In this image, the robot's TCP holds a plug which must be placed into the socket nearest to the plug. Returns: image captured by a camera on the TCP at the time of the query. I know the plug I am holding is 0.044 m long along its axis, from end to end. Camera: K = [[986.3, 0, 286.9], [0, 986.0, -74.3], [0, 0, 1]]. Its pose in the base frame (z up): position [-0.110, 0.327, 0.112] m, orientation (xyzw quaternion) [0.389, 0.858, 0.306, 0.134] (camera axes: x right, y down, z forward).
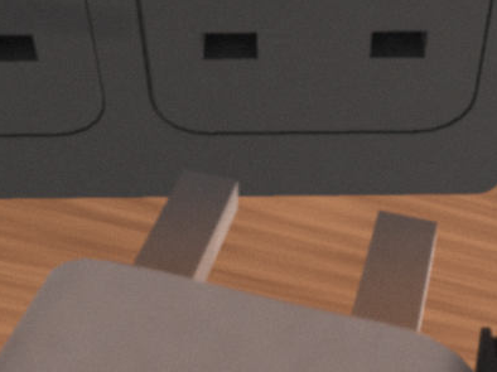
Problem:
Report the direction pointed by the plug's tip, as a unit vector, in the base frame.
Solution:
[-0.02, 0.34, -0.94]
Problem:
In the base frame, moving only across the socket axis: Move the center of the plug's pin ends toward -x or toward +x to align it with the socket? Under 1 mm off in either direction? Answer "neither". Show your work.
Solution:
Move to the right ≈ 1.4 mm, along [-0.69, 0.73, 0.00]
Move further from the camera ≈ 1.1 mm, along [0.73, 0.69, 0.00]
x: 1.4 × -0.69 + 1.1 × 0.73 = -0.2 mm
Final answer: neither
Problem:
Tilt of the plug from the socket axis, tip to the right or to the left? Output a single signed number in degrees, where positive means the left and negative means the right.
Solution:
-15
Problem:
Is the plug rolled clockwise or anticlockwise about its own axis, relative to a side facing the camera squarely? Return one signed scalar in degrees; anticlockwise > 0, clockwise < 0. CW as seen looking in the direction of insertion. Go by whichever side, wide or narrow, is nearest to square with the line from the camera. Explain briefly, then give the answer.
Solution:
Across its tip, its midline runs from (185, 180) to (436, 233)
Square to the camera, that would run from (188, 159) to (430, 253)
So it's rolled about 13° anticlockwise
Final answer: +13
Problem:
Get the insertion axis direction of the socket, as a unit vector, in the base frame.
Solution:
[0.00, 0.00, -1.00]
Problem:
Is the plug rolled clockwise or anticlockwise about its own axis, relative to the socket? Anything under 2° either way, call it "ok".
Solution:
ok
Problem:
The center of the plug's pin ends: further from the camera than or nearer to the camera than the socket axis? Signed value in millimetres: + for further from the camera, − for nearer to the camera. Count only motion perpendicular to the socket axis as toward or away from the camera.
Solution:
-1.1
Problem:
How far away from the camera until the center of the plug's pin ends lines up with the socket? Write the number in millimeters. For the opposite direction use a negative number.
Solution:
+1.1
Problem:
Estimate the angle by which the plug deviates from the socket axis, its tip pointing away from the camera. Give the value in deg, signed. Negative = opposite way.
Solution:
+13
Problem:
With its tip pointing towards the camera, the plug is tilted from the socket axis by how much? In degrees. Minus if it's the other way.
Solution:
-13
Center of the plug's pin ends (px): (307, 205)
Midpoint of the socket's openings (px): (314, 45)
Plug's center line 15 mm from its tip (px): (270, 310)
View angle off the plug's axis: 44°
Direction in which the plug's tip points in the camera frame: [0.26, -0.43, 0.87]
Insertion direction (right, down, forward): [-0.01, -0.63, 0.78]
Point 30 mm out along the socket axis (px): (322, 249)
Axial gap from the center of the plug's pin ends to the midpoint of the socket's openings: 25.3 mm
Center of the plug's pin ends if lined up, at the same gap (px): (320, 211)
